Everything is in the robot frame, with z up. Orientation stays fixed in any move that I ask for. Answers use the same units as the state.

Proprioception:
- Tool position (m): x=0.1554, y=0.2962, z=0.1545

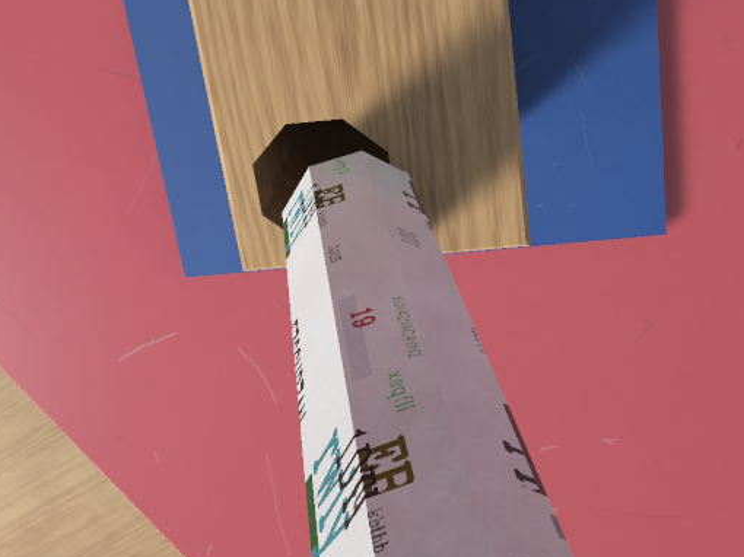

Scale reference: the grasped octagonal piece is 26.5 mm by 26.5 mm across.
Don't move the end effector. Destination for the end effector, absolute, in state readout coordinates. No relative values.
x=0.1554, y=0.2962, z=0.1545
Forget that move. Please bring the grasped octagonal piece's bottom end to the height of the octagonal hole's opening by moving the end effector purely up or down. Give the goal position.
x=0.1554, y=0.2962, z=0.1512
